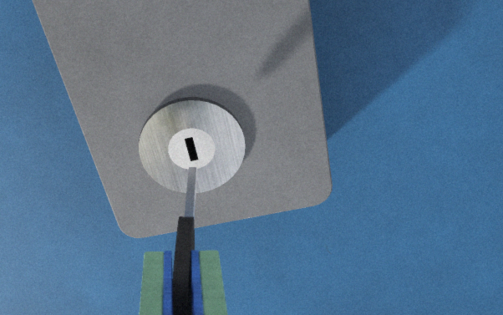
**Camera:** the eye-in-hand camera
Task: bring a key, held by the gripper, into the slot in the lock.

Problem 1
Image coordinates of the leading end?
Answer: (193, 170)
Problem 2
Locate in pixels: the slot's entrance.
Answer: (191, 149)
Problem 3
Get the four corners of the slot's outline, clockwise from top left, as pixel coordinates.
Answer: (184, 138), (192, 136), (198, 159), (190, 161)
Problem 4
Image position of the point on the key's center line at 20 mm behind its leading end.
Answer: (189, 226)
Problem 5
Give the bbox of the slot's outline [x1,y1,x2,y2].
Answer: [184, 136, 198, 161]
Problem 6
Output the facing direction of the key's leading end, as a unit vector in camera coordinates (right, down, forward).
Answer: [0.12, -0.63, 0.76]
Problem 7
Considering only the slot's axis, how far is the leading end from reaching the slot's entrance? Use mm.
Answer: 11 mm
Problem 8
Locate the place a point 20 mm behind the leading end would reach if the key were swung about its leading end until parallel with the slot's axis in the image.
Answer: (195, 215)
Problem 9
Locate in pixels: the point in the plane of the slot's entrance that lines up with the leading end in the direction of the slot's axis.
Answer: (192, 150)
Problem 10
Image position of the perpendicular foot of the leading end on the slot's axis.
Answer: (192, 168)
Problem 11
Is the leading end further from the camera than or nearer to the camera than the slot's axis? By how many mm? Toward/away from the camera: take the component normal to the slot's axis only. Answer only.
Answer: 0 mm
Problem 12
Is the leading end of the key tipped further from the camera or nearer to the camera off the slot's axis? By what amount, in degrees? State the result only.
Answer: 9 degrees nearer
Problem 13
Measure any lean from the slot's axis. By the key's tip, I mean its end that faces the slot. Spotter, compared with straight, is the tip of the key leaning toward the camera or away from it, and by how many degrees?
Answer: Toward the camera, 9°
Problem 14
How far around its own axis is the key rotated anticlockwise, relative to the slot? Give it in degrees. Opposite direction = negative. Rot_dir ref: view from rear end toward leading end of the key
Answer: -13
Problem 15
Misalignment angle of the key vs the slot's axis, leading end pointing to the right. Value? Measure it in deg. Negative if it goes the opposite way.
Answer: 4
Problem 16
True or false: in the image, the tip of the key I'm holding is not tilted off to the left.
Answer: True
